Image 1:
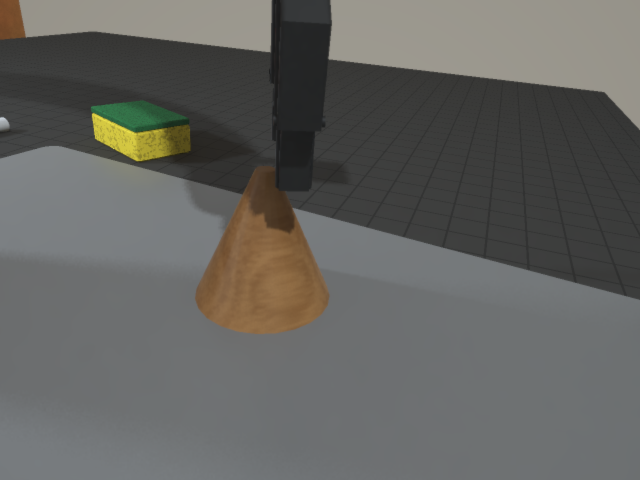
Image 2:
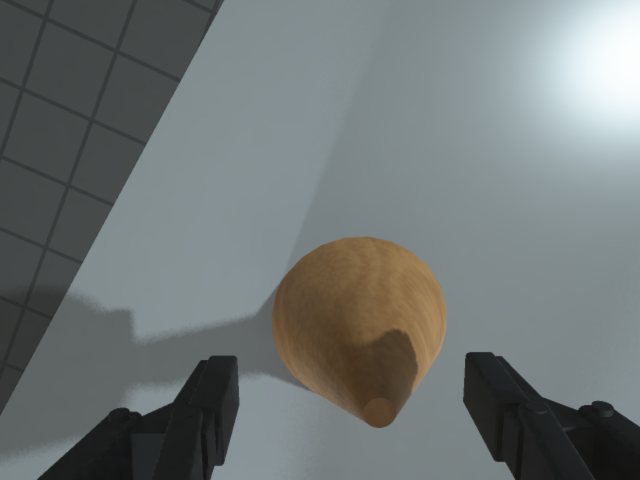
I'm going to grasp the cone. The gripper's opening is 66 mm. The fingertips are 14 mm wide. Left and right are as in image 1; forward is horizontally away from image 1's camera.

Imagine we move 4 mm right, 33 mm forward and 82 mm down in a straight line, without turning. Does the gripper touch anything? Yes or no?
Yes
